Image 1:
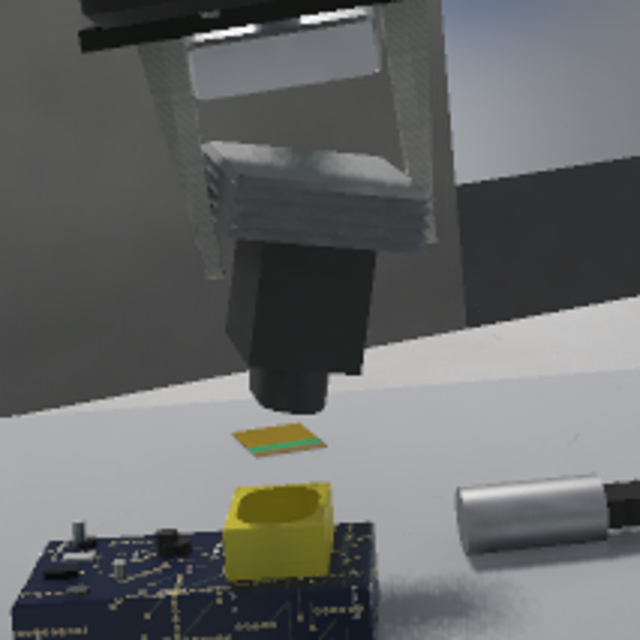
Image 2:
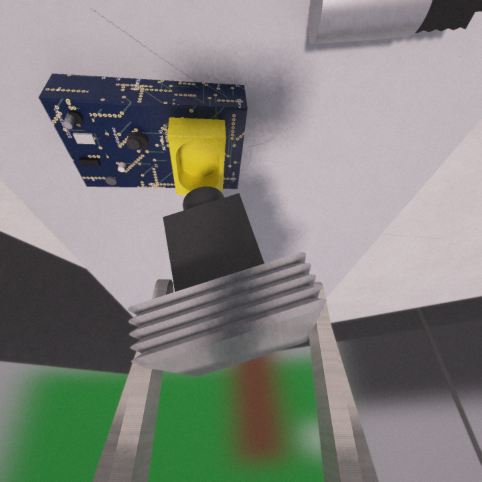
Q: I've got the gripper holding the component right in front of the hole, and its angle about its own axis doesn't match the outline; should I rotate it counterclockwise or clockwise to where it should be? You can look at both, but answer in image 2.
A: Rotate it 14° clockwise.

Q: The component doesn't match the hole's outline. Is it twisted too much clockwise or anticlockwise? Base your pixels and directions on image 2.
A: anticlockwise

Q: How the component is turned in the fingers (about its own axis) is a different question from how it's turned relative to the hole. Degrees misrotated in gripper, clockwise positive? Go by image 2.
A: -9°

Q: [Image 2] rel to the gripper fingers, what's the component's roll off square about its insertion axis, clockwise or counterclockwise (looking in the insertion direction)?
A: counterclockwise

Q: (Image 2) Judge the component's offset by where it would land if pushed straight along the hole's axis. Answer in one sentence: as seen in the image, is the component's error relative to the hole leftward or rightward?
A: Its error is rightward.

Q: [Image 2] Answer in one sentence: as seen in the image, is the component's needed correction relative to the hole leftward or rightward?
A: Its needed correction is leftward.

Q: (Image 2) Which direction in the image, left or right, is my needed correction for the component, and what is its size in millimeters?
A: Left, 4.1 mm

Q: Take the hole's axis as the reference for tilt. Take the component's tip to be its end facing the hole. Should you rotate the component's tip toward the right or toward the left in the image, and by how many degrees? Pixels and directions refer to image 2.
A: Toward the right, 12°

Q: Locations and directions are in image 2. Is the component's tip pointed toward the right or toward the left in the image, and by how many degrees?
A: Toward the left, 12°

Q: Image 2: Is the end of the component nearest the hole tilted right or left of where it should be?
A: left

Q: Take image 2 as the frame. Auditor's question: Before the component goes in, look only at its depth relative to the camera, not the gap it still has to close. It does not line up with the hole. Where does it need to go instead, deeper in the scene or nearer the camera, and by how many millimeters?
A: Deeper in the scene, 2.4 mm

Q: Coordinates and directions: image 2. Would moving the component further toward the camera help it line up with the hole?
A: No

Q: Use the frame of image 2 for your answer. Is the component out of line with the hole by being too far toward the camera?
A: Yes
